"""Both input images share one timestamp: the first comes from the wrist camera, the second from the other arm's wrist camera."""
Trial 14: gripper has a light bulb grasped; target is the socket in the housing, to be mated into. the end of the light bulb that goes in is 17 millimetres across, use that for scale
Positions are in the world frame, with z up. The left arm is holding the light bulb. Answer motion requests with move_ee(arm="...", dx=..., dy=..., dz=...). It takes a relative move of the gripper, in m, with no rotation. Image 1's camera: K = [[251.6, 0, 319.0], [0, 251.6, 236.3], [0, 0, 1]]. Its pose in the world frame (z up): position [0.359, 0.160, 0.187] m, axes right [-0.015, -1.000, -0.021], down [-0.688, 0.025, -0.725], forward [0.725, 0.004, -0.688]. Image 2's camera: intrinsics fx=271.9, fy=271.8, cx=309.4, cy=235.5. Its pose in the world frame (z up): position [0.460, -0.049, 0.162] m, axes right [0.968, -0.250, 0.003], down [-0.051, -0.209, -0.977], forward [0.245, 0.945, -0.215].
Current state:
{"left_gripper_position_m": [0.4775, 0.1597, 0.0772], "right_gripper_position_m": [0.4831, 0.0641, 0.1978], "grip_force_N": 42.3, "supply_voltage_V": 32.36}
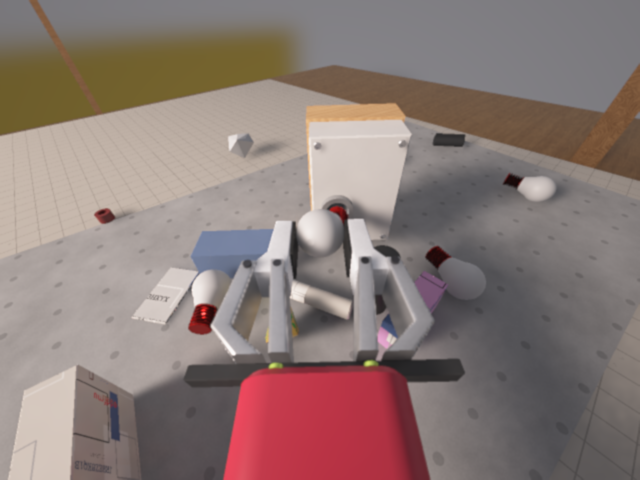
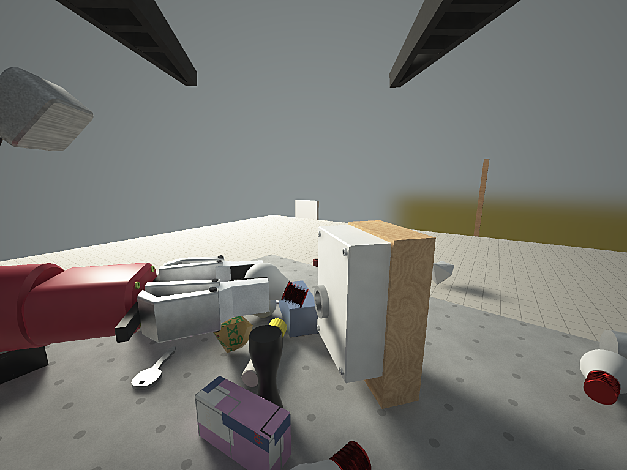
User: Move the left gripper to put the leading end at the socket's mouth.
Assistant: move_ee(arm="left", dx=0.0110, dy=0.0000, dz=-0.0039)
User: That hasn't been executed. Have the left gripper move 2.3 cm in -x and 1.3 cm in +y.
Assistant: move_ee(arm="left", dx=-0.0230, dy=0.0130, dz=0.0000)
